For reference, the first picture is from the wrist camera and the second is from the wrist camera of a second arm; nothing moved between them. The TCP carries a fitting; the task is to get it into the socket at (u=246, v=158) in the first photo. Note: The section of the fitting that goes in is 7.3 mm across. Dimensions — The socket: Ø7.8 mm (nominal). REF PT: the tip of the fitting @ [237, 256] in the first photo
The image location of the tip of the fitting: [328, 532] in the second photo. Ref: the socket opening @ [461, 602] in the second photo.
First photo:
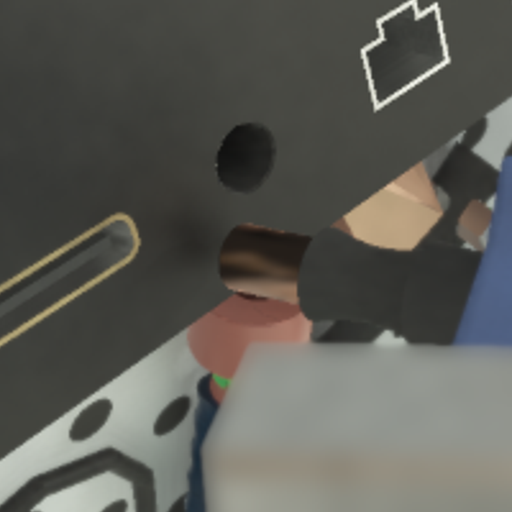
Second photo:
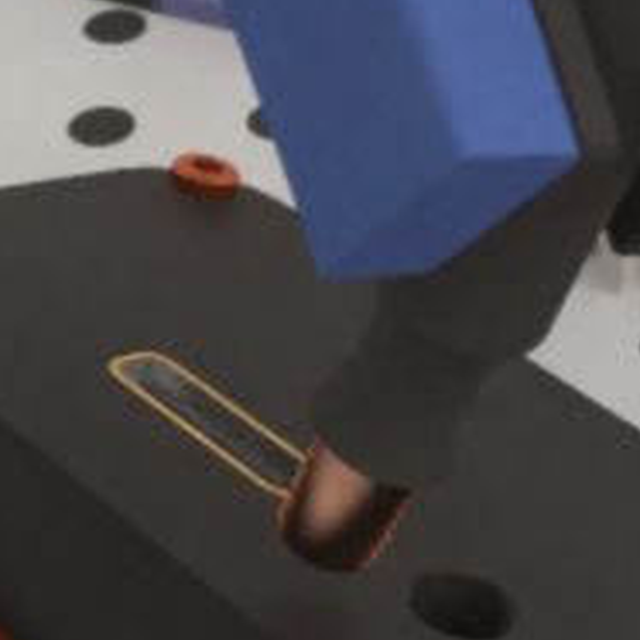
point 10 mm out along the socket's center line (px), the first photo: [307, 180]
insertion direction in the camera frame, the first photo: [-0.77, -0.24, 0.59]
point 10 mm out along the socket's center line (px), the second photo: [498, 483]
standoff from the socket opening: 4 mm
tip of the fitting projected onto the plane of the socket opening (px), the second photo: [315, 579]
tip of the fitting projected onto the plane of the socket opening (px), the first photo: [214, 246]

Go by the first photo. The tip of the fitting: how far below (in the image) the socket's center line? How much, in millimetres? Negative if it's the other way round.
10

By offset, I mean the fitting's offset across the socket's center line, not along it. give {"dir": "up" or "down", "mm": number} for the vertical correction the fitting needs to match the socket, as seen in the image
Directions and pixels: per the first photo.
{"dir": "up", "mm": 10}

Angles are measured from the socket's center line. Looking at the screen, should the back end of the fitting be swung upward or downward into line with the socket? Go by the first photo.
downward

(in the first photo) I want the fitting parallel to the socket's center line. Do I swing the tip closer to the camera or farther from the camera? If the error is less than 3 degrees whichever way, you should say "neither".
farther

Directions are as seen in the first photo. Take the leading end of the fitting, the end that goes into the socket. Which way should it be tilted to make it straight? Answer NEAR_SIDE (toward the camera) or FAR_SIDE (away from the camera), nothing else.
FAR_SIDE

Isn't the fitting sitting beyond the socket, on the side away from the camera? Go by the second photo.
No

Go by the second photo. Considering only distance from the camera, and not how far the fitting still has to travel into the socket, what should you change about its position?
Move it farther from the camera

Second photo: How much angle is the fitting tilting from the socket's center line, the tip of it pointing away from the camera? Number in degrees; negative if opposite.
12

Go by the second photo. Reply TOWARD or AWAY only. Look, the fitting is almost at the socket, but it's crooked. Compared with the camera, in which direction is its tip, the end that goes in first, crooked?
AWAY
